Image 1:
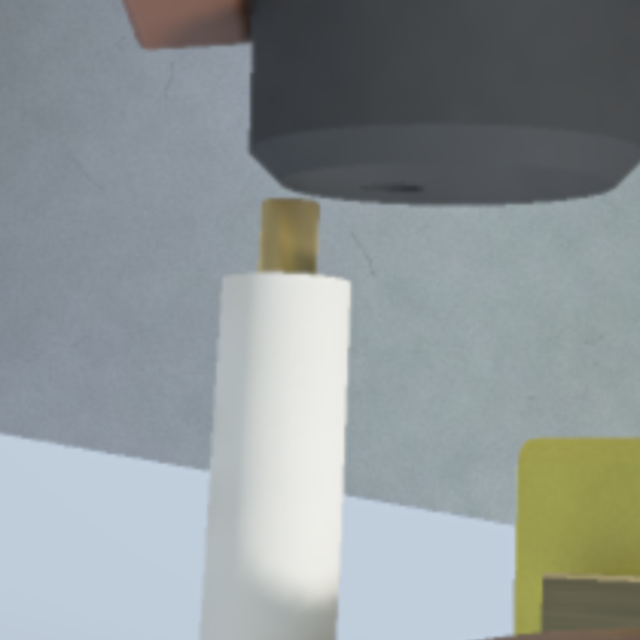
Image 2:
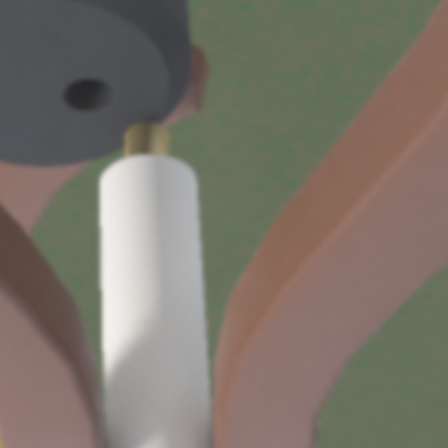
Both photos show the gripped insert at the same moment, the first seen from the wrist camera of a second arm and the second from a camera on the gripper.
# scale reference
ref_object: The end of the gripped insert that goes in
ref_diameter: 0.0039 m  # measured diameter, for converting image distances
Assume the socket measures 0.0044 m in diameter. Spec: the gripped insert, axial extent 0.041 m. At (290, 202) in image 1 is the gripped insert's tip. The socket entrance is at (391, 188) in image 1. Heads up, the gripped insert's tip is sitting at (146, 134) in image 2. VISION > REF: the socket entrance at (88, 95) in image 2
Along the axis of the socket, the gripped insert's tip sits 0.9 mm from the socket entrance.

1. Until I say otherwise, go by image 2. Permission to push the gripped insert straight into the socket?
Not yet. Tilt the gripped insert's rear end 2° to the near side, pivoting on its tip. Shift the gripped insert 5.1 mm left and 4.5 mm to the near side. Then push it straight in.
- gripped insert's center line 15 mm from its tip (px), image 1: (279, 428)
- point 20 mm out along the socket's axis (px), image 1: (387, 493)
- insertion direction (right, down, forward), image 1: [0.01, -0.98, 0.20]
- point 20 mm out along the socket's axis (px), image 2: (92, 283)
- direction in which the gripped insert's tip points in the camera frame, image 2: [-0.04, -0.90, 0.44]
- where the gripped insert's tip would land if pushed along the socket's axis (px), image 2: (146, 126)
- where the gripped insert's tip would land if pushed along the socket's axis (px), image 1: (291, 188)
